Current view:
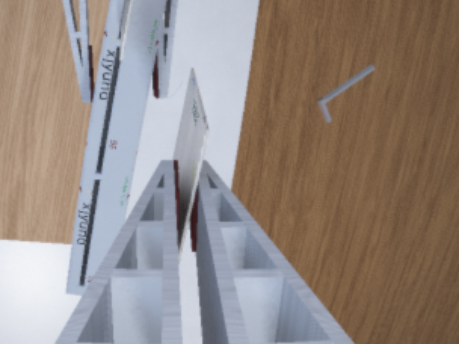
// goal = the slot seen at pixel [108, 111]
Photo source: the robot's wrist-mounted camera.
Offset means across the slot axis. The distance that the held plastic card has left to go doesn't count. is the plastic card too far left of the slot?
no

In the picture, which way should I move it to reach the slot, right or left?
left

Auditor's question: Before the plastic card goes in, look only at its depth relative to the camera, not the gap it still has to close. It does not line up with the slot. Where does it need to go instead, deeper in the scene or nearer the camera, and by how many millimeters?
Nearer the camera, 10.3 mm

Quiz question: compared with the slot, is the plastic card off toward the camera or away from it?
Away from it

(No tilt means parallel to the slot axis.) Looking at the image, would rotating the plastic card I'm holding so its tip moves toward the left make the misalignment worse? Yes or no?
No

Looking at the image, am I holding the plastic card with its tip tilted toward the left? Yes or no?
No

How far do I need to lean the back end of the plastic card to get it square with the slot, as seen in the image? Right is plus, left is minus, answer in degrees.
4°

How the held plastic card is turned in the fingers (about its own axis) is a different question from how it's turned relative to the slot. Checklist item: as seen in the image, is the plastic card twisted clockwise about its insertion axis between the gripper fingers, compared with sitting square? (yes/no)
Yes

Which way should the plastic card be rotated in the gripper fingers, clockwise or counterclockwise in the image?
Counterclockwise
